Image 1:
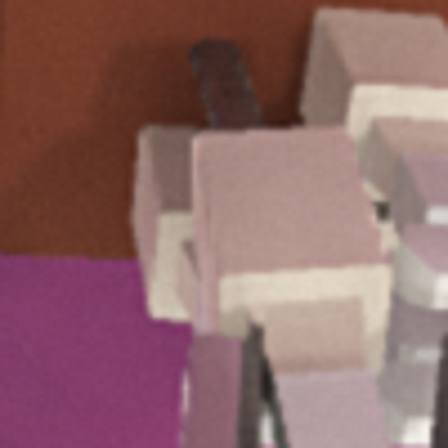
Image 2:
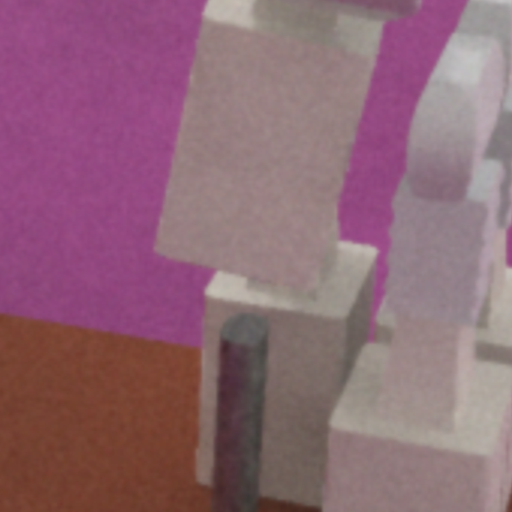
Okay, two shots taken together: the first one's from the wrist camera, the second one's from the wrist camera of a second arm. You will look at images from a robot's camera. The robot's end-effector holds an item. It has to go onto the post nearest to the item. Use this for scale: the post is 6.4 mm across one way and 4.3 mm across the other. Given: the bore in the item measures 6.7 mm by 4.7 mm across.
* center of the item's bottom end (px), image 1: (270, 185)
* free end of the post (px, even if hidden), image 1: (246, 151)
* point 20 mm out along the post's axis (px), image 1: (275, 235)
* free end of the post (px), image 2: (244, 328)
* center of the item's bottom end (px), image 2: (244, 233)
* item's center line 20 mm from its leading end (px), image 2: (289, 43)
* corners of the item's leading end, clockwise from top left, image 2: (181, 175), (331, 211), (313, 295), (151, 256)
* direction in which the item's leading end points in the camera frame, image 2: [-0.16, 0.83, 0.54]
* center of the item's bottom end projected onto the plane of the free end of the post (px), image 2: (239, 322)
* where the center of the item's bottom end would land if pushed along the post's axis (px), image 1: (256, 146)

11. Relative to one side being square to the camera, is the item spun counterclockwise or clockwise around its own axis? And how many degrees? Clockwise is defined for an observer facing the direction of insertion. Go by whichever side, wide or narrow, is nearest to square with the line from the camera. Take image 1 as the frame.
clockwise, 12°

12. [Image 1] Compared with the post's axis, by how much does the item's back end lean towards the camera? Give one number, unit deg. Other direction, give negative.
-8

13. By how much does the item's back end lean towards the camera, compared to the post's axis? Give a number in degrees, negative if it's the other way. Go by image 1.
-8

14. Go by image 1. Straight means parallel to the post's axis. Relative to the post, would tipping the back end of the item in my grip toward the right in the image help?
Yes

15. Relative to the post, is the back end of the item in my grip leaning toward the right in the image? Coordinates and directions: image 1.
No

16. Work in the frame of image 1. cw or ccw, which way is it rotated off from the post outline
ccw
